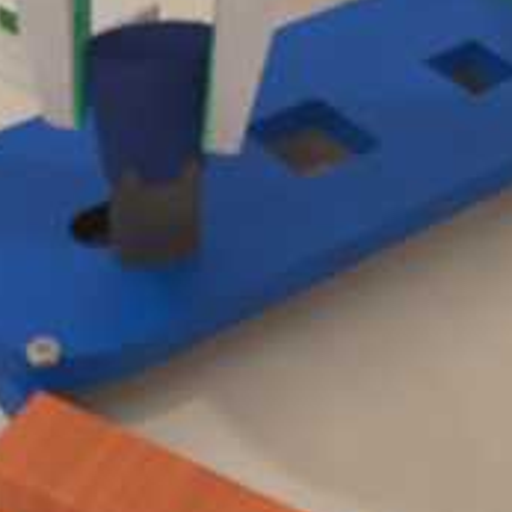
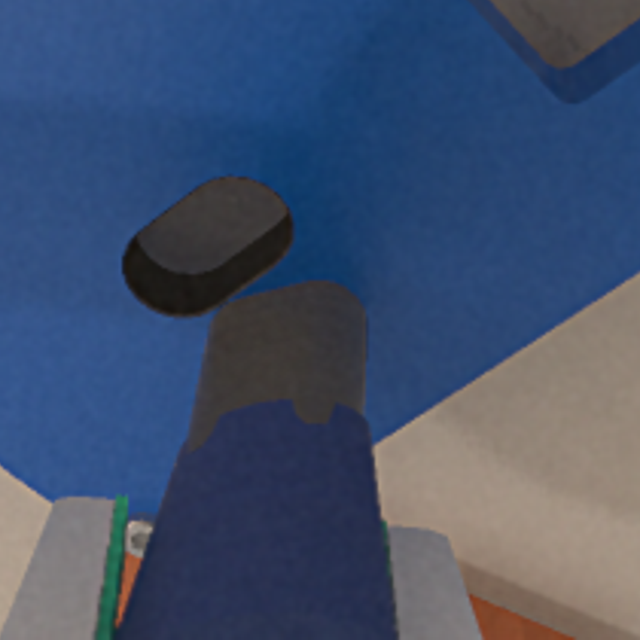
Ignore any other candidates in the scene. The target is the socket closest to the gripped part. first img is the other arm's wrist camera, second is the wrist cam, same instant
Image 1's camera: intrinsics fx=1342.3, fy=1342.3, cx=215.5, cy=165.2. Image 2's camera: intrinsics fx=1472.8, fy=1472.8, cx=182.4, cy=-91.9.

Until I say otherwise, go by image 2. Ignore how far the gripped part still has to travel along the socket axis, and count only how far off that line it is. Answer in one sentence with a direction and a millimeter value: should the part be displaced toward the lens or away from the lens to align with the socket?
It should be displaced 6 mm toward the lens.
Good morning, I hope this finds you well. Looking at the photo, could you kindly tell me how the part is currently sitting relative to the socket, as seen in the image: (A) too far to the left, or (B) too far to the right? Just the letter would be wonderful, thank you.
B
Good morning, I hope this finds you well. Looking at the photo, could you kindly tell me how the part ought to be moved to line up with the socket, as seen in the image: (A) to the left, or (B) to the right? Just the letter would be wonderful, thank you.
A
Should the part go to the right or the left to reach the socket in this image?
The left
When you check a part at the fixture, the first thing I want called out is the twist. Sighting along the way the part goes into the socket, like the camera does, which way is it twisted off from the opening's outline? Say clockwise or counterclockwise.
clockwise
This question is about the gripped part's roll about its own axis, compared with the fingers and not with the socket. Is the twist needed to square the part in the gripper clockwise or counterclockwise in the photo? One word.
clockwise
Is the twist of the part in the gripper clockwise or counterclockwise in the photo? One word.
counterclockwise
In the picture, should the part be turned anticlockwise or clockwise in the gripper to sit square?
clockwise
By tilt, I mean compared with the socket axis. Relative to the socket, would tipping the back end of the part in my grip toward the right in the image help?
Yes
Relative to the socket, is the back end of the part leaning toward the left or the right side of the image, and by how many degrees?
Toward the left side, 1.7 degrees
